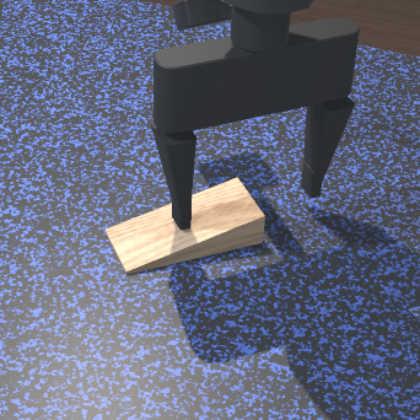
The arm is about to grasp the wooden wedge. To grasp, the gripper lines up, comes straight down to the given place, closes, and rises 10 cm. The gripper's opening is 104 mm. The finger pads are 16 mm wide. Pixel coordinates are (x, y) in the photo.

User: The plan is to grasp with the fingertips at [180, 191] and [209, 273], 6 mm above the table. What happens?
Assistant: It's held firmly, and lifts cleanly.
